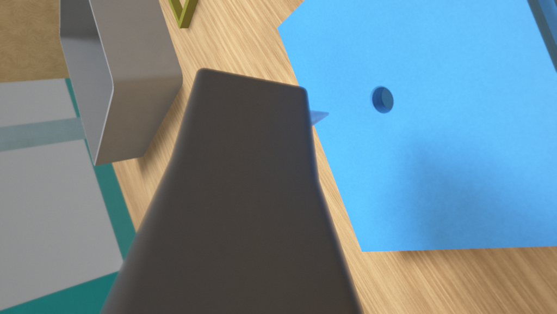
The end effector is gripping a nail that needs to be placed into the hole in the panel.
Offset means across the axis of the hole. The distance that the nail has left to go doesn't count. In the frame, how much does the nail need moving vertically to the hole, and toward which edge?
0.8 mm, toward the bottom edge

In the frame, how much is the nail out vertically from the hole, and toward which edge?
0.8 mm, toward the top edge

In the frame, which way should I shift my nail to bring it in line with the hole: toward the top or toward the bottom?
bottom

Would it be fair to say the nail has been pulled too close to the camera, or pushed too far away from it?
pulled

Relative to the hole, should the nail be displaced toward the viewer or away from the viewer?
Away from the viewer

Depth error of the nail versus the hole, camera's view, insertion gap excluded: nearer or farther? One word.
nearer
